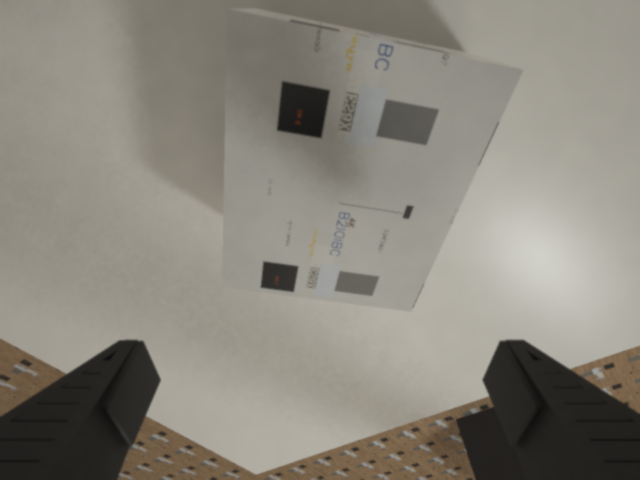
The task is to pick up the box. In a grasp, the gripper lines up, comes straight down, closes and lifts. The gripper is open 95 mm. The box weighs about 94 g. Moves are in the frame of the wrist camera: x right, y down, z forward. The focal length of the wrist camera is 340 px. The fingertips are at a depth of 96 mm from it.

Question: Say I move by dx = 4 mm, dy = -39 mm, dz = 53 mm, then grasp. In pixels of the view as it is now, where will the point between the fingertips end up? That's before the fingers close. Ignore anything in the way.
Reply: (329, 227)

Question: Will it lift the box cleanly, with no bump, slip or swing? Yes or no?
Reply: Yes

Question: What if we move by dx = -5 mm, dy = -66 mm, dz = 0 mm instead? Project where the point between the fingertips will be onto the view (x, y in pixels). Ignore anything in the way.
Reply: (304, 126)

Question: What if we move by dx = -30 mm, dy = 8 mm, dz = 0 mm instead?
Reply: (215, 389)

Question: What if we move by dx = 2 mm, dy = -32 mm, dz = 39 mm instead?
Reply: (325, 245)
